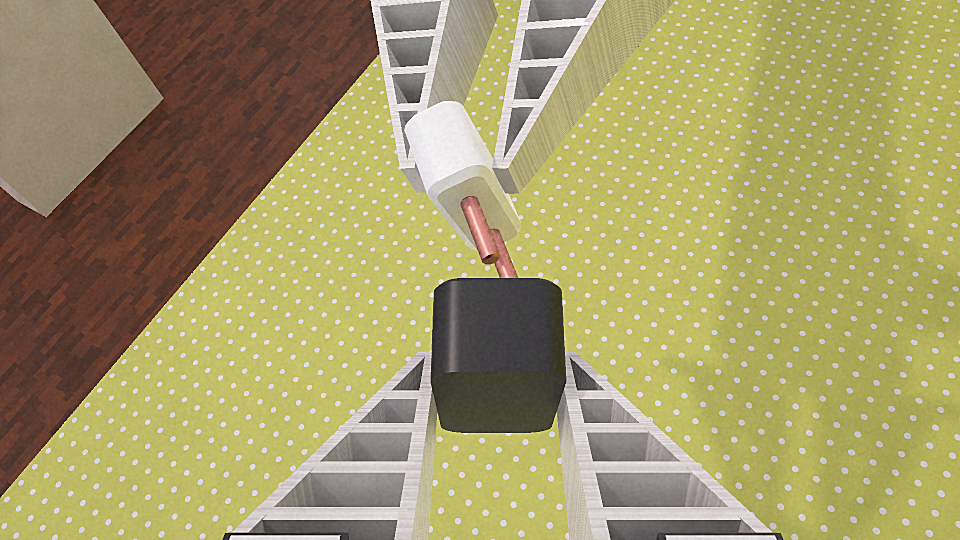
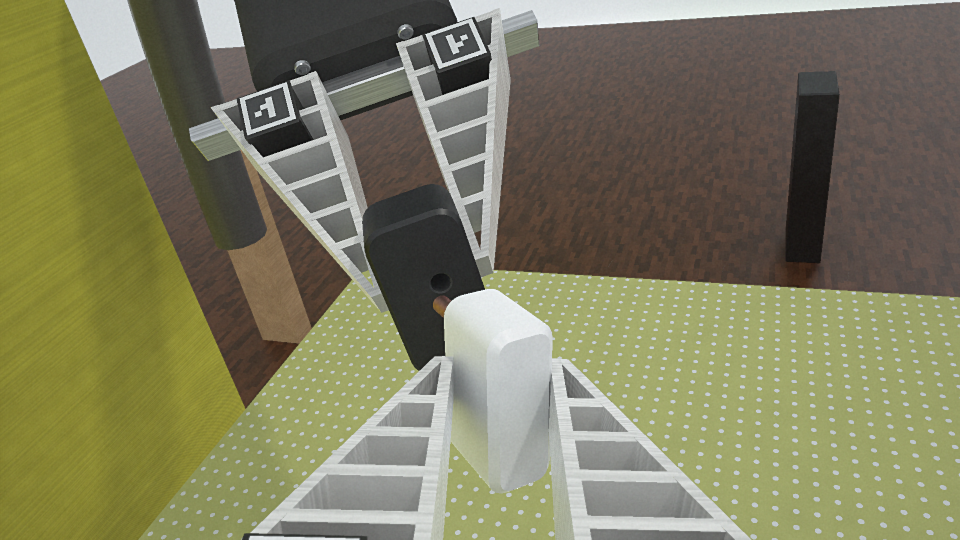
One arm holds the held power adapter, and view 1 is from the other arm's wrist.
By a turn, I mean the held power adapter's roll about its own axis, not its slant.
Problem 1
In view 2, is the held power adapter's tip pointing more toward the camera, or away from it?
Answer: Away

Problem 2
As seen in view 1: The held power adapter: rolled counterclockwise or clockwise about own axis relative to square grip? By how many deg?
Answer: 2° clockwise

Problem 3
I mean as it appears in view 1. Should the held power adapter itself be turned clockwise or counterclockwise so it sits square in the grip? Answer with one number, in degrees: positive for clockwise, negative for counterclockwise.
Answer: -2

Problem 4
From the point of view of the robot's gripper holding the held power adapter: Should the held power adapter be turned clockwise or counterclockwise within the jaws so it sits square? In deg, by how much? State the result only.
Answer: 2° clockwise
